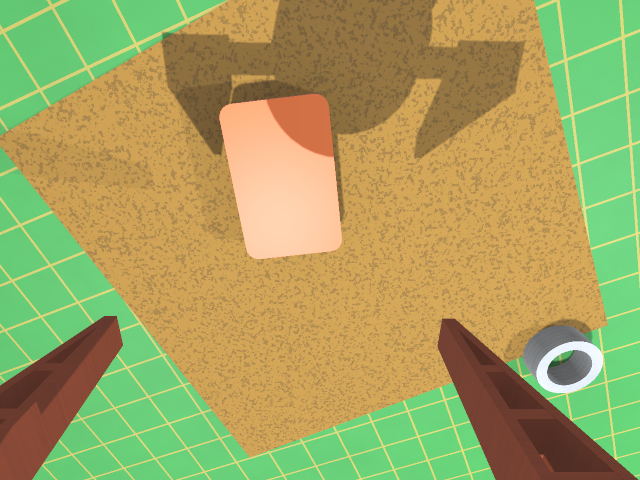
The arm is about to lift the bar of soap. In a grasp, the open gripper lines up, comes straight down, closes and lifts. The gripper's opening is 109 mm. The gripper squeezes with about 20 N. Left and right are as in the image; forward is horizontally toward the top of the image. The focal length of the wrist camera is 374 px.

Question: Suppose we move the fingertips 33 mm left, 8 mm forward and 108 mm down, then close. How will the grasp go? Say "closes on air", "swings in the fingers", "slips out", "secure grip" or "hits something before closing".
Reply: hits something before closing

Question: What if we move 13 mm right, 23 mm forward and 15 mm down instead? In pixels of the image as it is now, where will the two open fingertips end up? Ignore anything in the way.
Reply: (164, 249) and (469, 252)

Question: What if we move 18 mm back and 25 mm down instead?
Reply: (157, 330) and (415, 331)
